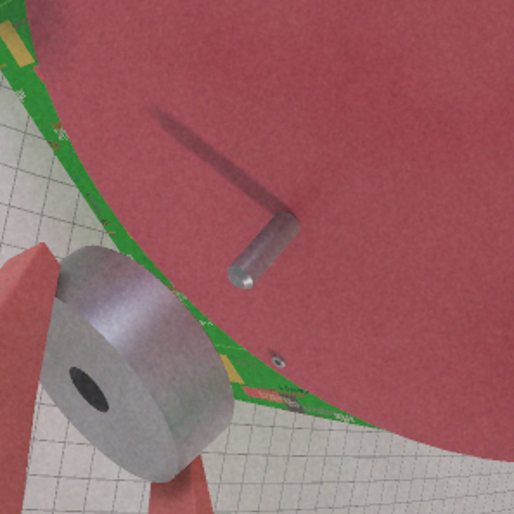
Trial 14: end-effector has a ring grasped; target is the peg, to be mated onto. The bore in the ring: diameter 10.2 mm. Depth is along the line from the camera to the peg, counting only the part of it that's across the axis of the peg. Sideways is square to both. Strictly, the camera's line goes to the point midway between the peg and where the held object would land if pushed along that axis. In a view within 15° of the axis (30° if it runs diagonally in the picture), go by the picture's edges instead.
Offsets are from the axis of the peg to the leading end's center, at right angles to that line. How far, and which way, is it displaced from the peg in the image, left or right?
5 mm left
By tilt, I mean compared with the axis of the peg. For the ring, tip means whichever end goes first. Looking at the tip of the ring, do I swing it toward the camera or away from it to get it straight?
Toward
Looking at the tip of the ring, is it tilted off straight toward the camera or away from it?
Away
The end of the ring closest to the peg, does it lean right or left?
It leans right.
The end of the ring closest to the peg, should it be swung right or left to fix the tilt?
It should be swung left.
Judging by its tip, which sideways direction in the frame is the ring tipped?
Right
